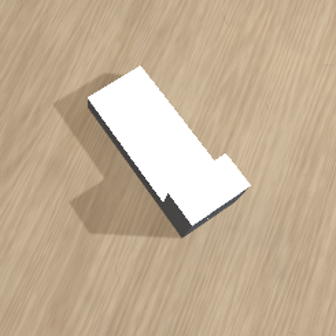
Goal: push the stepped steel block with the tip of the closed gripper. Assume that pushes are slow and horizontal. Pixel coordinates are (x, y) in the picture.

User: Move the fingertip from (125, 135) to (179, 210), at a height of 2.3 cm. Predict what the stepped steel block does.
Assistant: It slides, and turns counterclockwise by about 10° (seen from above).
